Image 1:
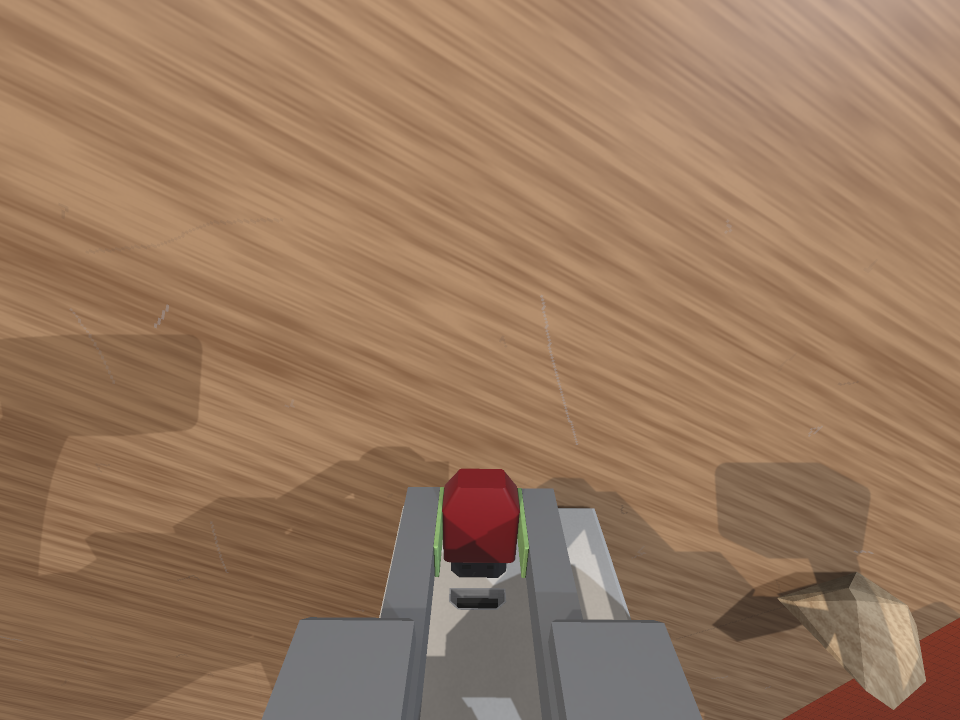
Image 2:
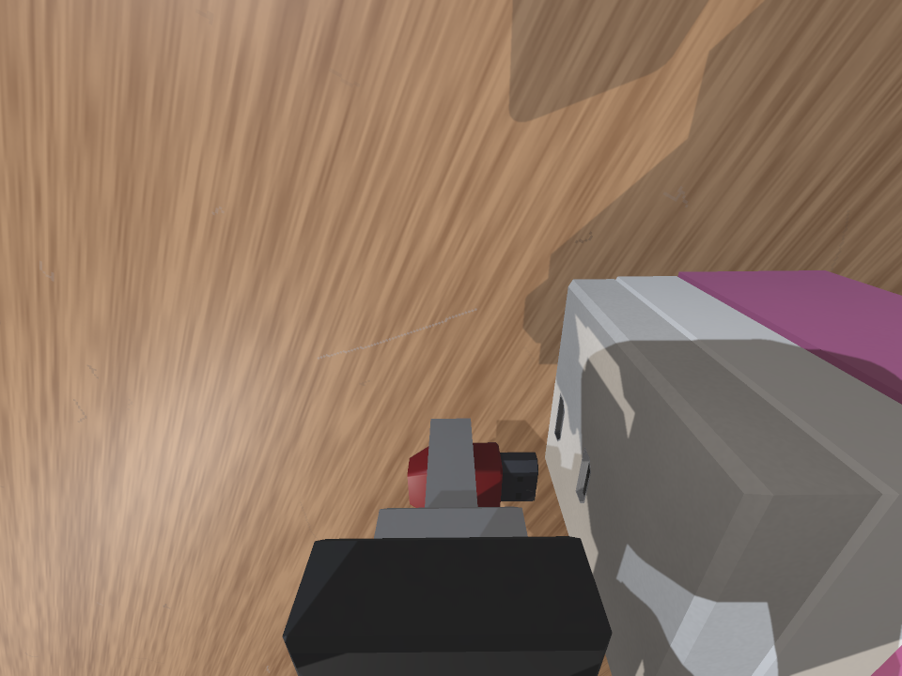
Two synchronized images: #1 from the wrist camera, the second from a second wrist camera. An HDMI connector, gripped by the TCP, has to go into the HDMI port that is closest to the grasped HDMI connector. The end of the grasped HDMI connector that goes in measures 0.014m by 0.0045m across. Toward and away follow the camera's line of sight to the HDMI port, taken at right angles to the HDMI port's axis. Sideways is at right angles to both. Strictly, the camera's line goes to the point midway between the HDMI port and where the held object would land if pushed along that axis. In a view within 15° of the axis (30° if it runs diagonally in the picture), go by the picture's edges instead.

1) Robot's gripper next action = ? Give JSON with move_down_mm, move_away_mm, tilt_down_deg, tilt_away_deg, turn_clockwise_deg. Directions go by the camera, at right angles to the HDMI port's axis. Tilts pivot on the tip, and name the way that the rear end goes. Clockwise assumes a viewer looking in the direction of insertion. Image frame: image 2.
{"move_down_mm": -0.1, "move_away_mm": 0.2, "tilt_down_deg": 0, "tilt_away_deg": 0, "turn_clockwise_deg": 0}
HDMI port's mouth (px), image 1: x=477, y=598
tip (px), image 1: x=478, y=570
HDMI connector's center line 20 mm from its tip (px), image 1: x=480, y=514
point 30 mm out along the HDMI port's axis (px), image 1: x=479, y=520
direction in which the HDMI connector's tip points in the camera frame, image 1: [-0.02, 0.89, 0.45]
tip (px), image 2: x=535, y=479
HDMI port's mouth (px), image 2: x=583, y=478
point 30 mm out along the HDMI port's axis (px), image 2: x=463, y=480
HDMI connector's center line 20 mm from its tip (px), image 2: x=454, y=480
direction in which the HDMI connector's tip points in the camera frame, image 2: [1.00, -0.01, 0.00]
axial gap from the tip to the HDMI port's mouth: 12.2 mm
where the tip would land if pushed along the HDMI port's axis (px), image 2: x=583, y=479
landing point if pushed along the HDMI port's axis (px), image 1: x=477, y=599
